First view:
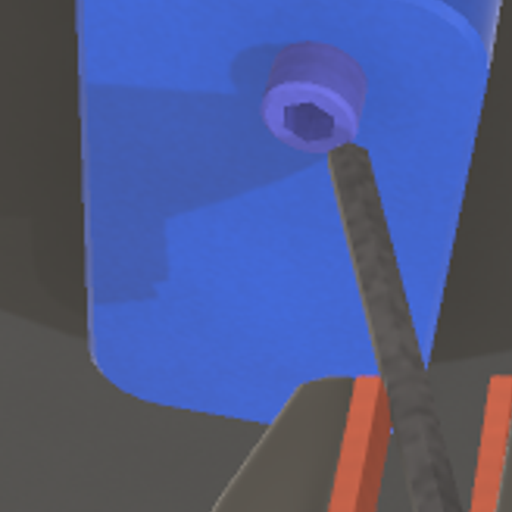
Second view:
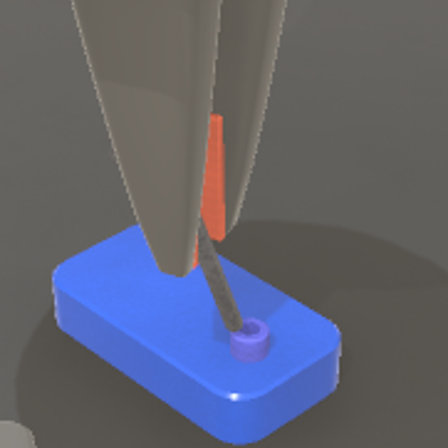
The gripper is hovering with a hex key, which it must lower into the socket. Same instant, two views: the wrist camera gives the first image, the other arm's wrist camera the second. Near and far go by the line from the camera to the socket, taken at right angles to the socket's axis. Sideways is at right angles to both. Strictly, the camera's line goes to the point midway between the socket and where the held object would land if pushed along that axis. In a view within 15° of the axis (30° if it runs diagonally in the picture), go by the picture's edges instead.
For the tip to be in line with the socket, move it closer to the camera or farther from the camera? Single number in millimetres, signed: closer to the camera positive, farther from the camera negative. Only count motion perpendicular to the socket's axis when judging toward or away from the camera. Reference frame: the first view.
0.2
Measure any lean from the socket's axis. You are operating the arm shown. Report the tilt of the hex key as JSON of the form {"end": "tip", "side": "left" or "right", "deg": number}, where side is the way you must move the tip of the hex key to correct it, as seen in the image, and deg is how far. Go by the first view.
{"end": "tip", "side": "right", "deg": 20}
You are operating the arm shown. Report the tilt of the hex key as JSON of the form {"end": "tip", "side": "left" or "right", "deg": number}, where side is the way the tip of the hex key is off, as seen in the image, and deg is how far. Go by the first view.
{"end": "tip", "side": "left", "deg": 20}
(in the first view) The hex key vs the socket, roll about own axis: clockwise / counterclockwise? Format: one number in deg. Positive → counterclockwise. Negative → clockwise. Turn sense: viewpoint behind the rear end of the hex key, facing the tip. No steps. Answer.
3
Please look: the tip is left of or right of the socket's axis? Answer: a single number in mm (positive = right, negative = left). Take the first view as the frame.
3.1
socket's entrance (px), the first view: (308,122)
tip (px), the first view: (347,155)
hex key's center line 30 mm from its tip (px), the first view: (435,500)
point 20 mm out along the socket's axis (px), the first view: (254,331)
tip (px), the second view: (235,326)
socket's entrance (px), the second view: (249,328)
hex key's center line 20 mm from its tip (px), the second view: (204,250)
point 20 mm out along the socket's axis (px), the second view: (251,232)
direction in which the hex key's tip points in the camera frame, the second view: [0.27, 0.51, 0.82]
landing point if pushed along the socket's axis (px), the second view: (235,335)
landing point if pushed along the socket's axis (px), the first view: (351,136)
